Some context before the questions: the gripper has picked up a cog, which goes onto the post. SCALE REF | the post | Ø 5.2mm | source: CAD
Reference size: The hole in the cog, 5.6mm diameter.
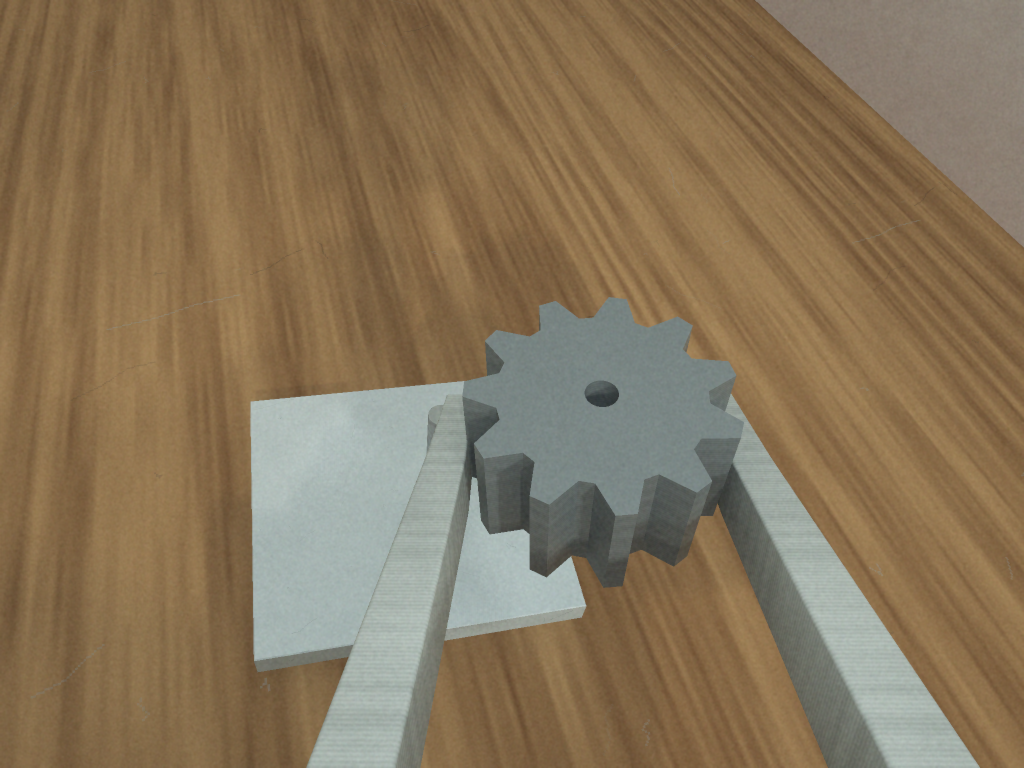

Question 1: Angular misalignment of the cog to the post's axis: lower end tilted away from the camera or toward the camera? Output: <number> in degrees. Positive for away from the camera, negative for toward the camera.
3

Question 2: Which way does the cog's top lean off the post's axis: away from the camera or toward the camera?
Toward

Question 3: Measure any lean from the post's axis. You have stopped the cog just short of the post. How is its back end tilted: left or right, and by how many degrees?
Left, 7°

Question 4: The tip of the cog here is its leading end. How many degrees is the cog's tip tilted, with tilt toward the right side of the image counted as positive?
7°

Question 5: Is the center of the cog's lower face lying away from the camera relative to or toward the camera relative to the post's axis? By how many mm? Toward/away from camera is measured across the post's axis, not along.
10.7 mm toward

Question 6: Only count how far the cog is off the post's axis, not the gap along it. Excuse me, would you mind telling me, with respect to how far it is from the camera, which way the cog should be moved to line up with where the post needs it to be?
Farther from the camera
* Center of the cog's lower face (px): (592, 473)
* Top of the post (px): (441, 414)
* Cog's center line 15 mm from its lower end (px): (598, 425)
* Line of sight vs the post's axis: 39 degrees
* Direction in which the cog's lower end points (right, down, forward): [0.02, 0.64, 0.77]
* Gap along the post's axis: 4.2 mm
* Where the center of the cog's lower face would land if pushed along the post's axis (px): (588, 486)
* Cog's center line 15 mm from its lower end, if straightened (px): (608, 424)
